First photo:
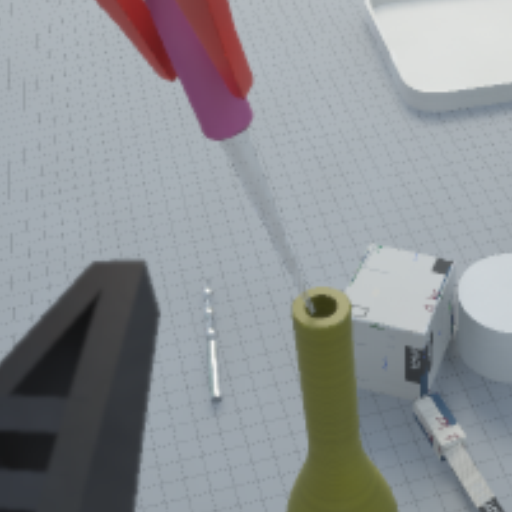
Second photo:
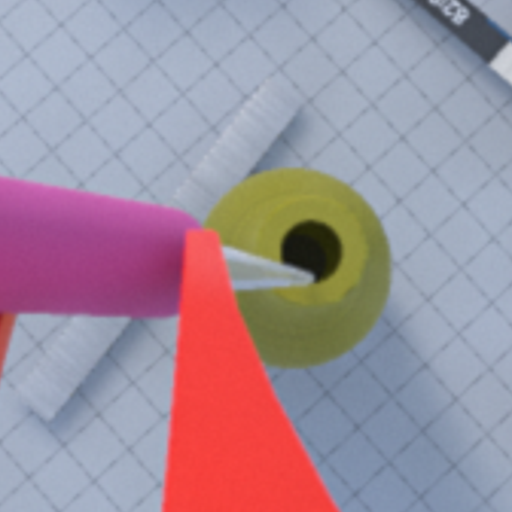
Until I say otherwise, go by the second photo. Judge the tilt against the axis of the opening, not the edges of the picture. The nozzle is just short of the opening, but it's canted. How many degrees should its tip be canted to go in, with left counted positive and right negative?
+19°

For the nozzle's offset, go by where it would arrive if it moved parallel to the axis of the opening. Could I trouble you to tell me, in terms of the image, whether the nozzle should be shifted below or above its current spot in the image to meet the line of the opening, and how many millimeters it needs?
Above, 3.2 mm
